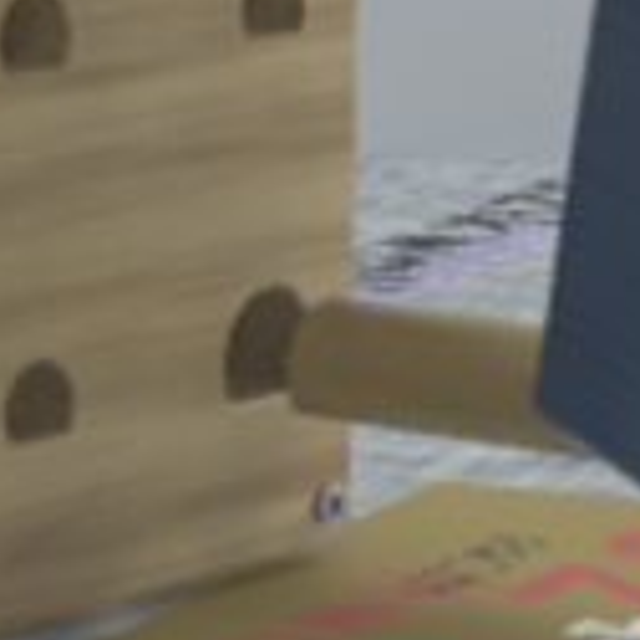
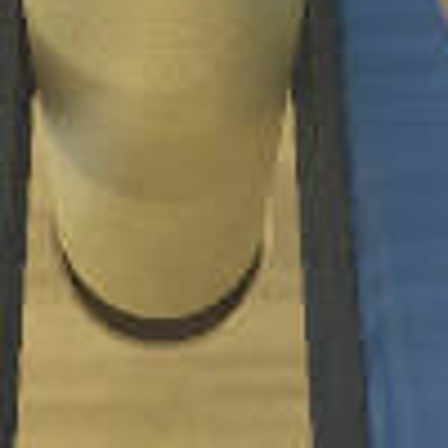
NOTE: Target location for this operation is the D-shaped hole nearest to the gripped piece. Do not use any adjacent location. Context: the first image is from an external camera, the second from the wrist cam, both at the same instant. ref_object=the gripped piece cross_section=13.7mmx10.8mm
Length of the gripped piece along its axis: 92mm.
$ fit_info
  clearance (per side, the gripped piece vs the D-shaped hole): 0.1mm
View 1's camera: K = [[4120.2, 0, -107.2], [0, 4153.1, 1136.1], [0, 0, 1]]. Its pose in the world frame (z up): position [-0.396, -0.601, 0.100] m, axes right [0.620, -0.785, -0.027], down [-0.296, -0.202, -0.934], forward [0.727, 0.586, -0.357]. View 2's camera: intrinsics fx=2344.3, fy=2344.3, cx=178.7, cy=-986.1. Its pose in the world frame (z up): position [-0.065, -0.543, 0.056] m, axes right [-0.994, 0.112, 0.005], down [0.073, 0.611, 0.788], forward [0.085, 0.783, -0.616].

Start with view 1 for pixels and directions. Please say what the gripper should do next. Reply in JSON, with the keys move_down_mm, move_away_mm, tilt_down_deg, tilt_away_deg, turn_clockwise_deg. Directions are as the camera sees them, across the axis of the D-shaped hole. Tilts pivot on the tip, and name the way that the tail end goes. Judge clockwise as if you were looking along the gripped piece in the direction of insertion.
{"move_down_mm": 0.0, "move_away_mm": -0.1, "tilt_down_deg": 0, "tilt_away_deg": 0, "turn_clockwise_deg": 0}
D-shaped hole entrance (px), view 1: x=271, y=358
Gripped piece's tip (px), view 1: x=326, y=365
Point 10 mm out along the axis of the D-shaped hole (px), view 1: x=348, y=369
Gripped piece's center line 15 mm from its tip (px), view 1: x=445, y=383
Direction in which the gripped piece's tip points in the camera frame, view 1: [-0.70, -0.24, 0.67]
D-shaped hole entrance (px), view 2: x=162, y=224
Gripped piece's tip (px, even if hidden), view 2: x=161, y=201
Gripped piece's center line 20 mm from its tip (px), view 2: x=162, y=126
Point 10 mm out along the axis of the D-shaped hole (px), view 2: x=163, y=191
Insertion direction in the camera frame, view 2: [-0.01, 0.62, 0.79]
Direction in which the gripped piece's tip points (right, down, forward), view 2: [-0.01, 0.62, 0.79]
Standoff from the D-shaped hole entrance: 7.1 mm
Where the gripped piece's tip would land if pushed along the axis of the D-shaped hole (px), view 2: x=160, y=224
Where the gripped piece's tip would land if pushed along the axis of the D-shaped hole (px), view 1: x=272, y=358

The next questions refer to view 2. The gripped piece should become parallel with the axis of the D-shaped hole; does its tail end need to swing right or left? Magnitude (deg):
0 degrees
